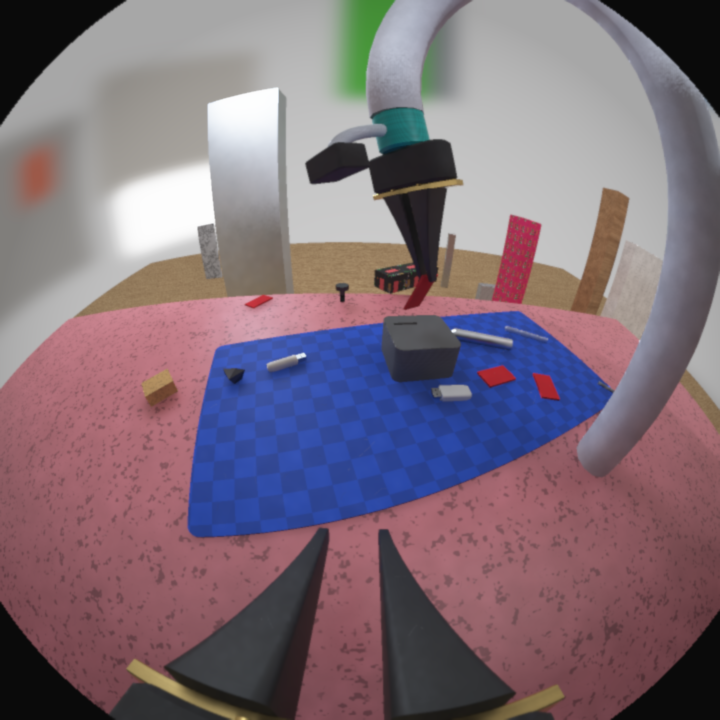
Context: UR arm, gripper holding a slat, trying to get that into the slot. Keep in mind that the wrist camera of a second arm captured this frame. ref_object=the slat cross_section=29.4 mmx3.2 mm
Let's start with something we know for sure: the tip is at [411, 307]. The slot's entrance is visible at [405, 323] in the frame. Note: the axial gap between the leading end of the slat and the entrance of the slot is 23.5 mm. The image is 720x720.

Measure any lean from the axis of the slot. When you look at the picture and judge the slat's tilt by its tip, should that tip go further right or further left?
The tip should go further right.
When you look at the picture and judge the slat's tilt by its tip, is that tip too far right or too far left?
The tip is too far left.
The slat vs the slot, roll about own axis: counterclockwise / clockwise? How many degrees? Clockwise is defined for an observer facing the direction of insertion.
counterclockwise, 33°
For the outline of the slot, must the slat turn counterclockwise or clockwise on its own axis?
clockwise
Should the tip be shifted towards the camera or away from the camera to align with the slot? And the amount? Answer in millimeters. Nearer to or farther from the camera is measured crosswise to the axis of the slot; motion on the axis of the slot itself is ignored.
Unclear from this view: probably between 3.0 mm towards and 9.0 mm away. I'd look again from closer, or from another side.
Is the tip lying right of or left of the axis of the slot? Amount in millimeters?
right, 4.3 mm
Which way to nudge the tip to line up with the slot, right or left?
left
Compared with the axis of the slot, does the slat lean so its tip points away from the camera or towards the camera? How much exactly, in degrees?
away, 7°
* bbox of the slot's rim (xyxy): [393, 322, 417, 324]
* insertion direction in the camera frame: [-0.03, 0.79, 0.61]
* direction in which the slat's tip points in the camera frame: [-0.34, 0.62, 0.71]
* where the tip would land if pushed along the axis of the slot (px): [409, 324]
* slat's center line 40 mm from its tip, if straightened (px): [415, 276]
